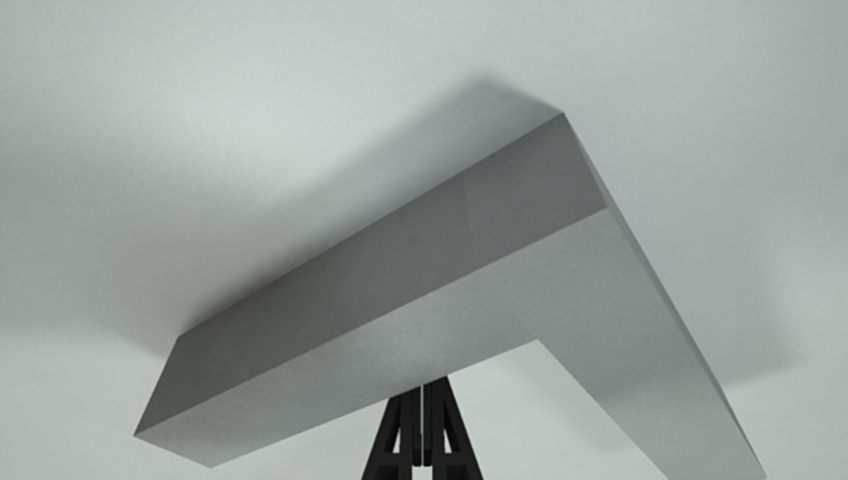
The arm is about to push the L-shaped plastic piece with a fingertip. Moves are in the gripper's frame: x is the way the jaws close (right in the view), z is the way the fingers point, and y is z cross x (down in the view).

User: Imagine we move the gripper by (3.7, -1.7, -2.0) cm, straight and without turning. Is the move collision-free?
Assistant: Yes

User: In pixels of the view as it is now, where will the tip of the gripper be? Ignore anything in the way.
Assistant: (604, 427)

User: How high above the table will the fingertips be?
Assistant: 4.0 cm
